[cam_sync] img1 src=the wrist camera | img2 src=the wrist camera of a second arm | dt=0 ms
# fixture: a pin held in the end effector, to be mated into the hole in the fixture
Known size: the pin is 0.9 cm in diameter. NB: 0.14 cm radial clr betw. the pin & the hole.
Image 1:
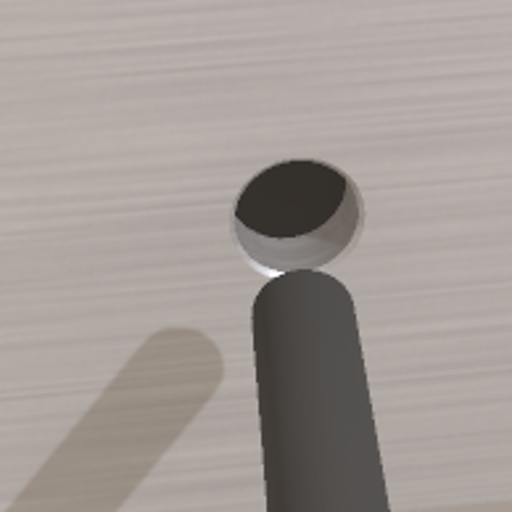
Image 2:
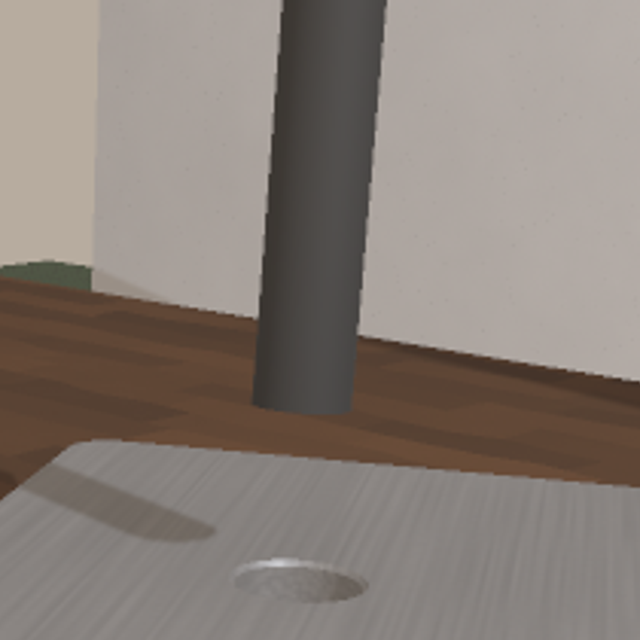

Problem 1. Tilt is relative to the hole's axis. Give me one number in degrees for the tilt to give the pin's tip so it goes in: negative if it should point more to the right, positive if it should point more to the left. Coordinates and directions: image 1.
+4°
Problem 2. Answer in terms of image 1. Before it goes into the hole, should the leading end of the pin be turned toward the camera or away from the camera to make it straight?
toward
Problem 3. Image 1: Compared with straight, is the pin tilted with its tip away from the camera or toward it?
It's tilted with its tip away from the camera.
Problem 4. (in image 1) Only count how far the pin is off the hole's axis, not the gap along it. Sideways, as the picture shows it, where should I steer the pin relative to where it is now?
Further right
